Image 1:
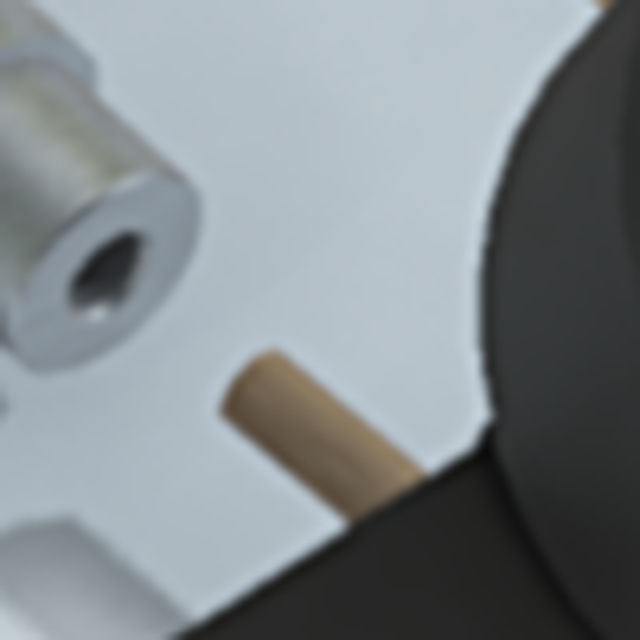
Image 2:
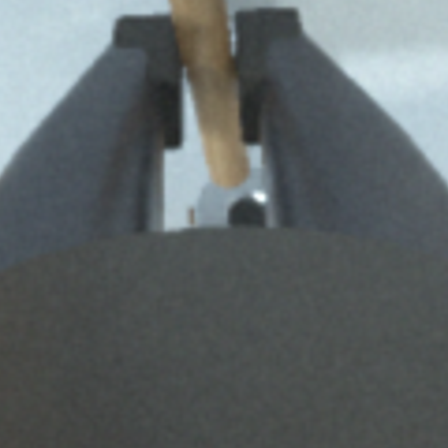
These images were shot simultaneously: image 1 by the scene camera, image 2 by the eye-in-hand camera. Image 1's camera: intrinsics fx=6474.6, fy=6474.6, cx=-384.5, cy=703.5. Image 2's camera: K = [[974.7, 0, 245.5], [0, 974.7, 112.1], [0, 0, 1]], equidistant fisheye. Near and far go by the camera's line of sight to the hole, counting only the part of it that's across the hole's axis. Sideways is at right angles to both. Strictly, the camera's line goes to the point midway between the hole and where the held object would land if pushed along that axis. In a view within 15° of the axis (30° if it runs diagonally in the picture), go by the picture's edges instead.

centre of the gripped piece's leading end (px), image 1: (252, 386)
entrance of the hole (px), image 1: (109, 276)
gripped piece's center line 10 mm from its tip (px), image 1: (343, 461)
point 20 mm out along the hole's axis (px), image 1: (277, 432)
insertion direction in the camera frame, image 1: [-0.59, -0.63, 0.51]
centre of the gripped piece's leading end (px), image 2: (229, 168)
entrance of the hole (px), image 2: (248, 214)
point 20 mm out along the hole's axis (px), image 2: (248, 166)
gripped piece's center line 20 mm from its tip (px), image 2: (218, 111)
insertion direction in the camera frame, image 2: [0.01, 0.48, 0.88]
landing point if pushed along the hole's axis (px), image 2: (231, 201)
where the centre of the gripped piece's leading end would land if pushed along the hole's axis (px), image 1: (139, 280)
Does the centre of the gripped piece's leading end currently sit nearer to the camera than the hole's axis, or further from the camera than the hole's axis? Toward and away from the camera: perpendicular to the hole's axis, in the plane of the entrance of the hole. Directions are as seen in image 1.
further
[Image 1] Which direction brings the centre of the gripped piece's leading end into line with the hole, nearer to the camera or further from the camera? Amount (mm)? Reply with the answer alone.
nearer, 3.8 mm
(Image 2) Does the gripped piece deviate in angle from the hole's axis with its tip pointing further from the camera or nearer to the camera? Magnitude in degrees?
0 deg
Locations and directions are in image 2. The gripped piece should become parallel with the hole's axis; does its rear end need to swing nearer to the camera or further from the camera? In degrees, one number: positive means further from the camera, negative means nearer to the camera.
0
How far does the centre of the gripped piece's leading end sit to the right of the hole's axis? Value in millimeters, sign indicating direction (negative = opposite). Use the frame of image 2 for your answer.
-3.1
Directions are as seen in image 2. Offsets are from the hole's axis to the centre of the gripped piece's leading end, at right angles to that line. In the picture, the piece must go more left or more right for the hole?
More right
